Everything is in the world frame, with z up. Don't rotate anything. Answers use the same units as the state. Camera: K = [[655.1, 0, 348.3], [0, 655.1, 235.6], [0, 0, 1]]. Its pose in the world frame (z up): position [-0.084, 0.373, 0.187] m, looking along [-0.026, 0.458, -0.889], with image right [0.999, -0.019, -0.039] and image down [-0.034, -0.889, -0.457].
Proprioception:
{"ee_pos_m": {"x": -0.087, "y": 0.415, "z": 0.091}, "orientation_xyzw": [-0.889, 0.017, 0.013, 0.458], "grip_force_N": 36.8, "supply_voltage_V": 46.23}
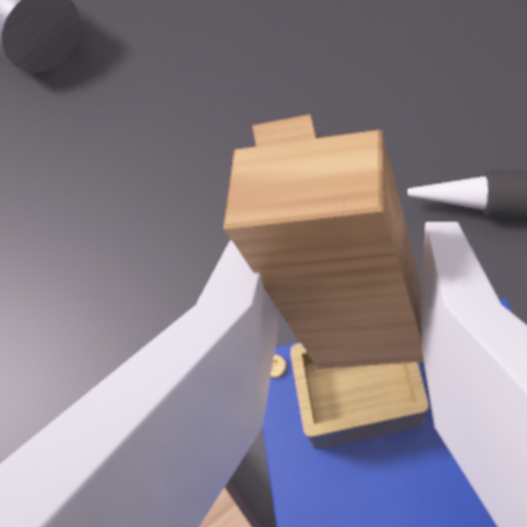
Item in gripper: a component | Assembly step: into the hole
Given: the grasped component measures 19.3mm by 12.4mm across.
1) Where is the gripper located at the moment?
{"x": -0.087, "y": 0.415, "z": 0.091}
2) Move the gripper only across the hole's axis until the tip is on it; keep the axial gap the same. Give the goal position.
{"x": -0.091, "y": 0.417, "z": 0.091}
